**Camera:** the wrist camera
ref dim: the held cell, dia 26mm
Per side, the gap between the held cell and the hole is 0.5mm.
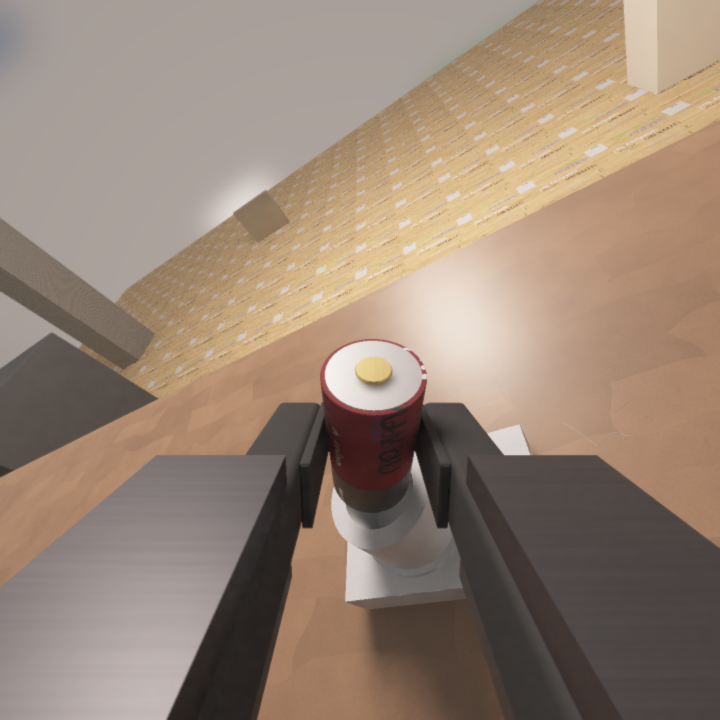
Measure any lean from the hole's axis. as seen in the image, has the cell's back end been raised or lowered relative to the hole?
it's been raised.
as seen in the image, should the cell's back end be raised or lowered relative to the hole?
it should be lowered.
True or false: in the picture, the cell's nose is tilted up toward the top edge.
False
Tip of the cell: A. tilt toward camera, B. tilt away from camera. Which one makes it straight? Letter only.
A
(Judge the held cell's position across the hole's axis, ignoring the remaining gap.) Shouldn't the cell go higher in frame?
No
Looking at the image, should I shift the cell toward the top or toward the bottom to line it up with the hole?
Shift it toward the bottom of the image.
